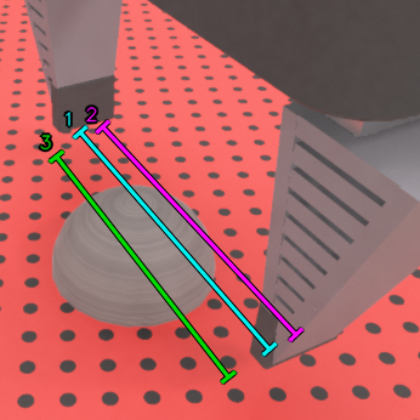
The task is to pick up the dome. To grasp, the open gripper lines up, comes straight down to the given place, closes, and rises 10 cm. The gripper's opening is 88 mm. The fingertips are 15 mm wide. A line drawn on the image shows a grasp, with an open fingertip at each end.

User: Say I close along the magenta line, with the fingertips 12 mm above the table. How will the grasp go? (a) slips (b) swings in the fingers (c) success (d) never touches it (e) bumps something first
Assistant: a
